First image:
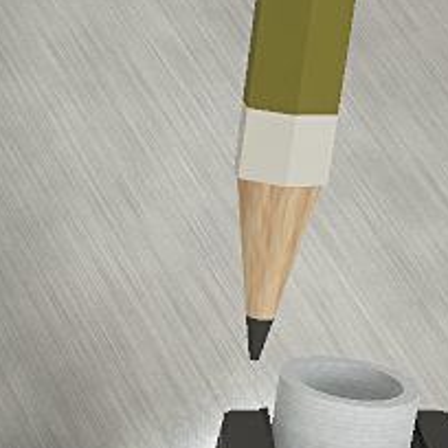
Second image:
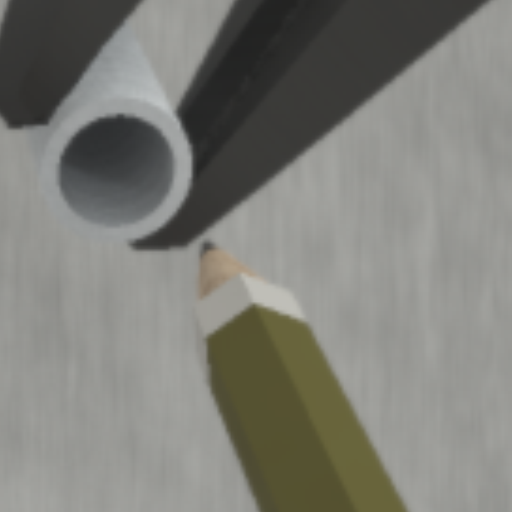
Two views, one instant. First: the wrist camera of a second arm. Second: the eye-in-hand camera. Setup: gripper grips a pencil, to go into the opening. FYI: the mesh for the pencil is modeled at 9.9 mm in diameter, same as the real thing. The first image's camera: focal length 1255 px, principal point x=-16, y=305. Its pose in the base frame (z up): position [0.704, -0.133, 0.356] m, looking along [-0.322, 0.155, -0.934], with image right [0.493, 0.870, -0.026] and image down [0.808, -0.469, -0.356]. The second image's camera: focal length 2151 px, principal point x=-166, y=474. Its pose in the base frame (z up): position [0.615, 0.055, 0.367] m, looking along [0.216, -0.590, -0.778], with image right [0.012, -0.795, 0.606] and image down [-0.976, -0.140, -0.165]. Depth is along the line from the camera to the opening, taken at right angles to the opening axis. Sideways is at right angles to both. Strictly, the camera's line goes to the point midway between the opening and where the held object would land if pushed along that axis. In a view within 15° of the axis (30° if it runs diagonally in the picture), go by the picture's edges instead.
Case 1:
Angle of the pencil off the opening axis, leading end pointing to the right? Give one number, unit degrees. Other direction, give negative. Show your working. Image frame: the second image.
Leading end at x=206, y=245
50 mm back along its center line: x=318, y=486
If it were straight, that would be at x=318, y=486
The difference has a component of 0.0 px to the right
At about 13.68 px/mm, that's 0.0 / 13.68 = 0.0 mm
Its rear end leans asin(0.0 / 50) = 0° that way
Final answer: 0

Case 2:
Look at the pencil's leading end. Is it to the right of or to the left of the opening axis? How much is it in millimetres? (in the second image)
Right, 5.0 mm

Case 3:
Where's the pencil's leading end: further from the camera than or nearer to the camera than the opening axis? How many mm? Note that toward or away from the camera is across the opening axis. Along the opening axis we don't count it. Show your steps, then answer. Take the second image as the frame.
The second image: leading end at x=206, y=245, opening at x=116, y=171
The first image: leading end at x=254, y=359, opening at x=349, y=380
Let g be the gap along the axis, d the offset away from the second image's camera, and s the offset to the right in the second image
s ≈ 5.0 mm
In the second image it looks 9.7 mm out along the axis: 0.35 g + 0.94 d - 0.03 s = 9.7
In the first image it looks 0.5 mm out along the axis: 0.94 g - 0.34 s = 0.5
Solving: g = 2.3 mm, d = 9.6 mm
Final answer: Further, 9.6 mm
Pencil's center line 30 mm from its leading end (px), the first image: x=294, y=67
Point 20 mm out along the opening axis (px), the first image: x=379, y=195
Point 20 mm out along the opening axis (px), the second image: x=146, y=247
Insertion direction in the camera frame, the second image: [-0.01, -0.45, 0.89]
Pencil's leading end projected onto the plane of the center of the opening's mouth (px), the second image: x=202, y=236
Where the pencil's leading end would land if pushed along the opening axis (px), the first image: x=251, y=379

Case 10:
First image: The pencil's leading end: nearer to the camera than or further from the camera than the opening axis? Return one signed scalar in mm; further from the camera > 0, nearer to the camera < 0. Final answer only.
-4.5

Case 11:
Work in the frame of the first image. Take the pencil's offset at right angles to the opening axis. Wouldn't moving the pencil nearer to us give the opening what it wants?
No

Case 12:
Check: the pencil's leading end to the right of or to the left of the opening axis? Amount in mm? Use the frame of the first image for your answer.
Left, 9.9 mm

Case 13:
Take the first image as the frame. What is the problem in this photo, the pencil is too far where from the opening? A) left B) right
A

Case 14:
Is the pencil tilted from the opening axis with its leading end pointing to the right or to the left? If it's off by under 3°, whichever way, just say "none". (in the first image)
none

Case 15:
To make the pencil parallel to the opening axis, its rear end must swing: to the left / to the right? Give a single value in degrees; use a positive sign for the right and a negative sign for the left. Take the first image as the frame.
0
